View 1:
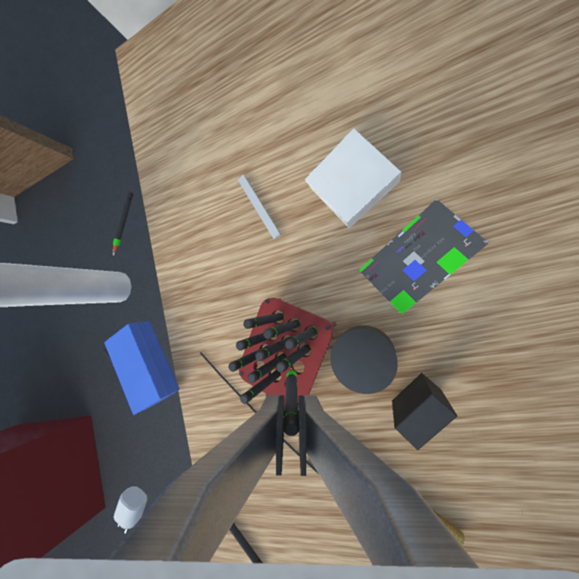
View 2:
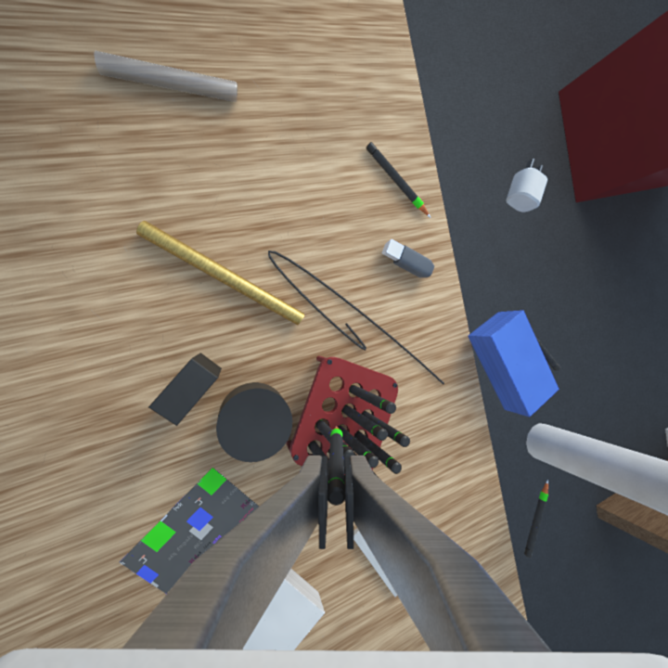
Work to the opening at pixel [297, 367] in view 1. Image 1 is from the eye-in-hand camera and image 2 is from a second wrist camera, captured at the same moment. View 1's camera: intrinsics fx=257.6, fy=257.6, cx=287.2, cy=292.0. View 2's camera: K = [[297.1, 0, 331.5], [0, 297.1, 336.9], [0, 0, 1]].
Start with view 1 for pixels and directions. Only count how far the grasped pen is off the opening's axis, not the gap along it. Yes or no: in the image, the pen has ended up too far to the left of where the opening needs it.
No
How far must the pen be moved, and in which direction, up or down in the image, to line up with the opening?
7.1 mm down
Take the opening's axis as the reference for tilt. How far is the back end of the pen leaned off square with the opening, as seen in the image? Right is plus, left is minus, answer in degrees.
19°
